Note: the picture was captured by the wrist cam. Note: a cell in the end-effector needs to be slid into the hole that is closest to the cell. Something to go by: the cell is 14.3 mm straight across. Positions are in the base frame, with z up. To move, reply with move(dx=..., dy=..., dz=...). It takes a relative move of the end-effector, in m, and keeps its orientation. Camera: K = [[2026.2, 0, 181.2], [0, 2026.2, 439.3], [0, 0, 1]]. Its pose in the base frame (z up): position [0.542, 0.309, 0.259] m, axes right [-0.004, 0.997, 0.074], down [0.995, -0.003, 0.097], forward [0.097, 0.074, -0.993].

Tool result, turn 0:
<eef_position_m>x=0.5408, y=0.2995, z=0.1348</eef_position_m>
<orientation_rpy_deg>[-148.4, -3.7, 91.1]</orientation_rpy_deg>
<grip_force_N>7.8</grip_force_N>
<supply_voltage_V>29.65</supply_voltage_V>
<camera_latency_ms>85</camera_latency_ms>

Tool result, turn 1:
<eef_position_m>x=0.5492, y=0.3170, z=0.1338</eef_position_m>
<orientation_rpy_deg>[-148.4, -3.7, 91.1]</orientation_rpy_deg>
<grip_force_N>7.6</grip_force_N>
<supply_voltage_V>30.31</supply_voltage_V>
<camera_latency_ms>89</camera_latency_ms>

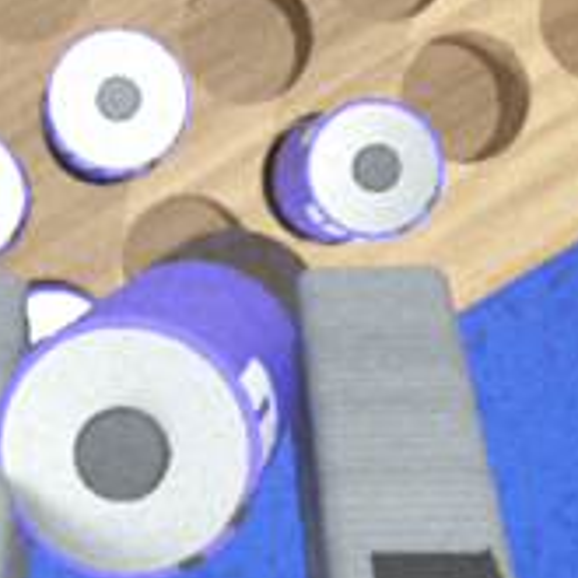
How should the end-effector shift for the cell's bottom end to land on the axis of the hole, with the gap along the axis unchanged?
move(dx=-0.0038, dy=0.0031, dz=0.0000)
